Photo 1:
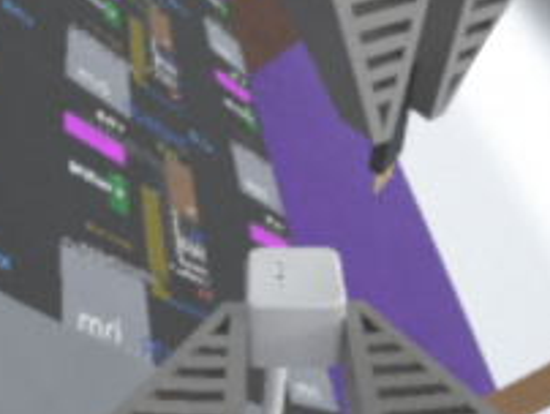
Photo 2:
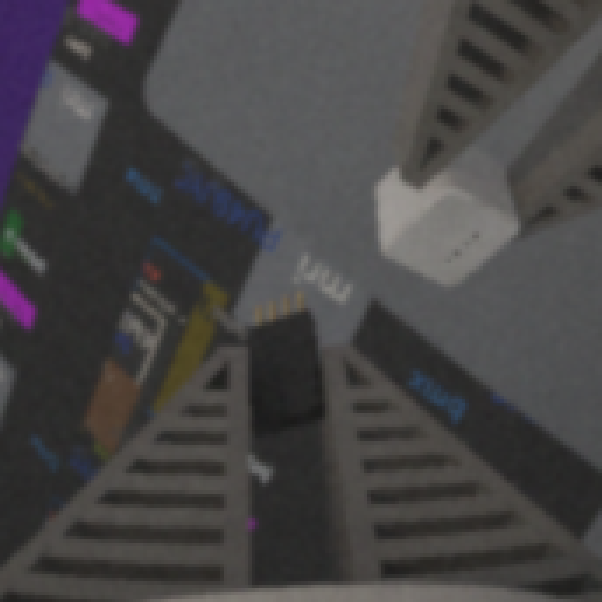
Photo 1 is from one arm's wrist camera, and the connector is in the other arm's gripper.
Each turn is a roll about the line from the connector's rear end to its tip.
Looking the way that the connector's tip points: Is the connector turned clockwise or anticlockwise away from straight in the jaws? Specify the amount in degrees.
23° anticlockwise

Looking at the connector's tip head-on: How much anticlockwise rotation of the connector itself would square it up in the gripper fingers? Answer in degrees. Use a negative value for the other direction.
23

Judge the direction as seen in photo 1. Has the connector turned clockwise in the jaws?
No
